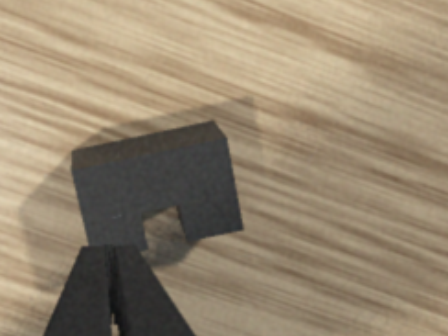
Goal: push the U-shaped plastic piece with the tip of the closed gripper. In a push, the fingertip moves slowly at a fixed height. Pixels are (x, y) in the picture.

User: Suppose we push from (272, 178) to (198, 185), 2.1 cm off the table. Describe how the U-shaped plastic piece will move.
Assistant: It slides along with almost no turn.
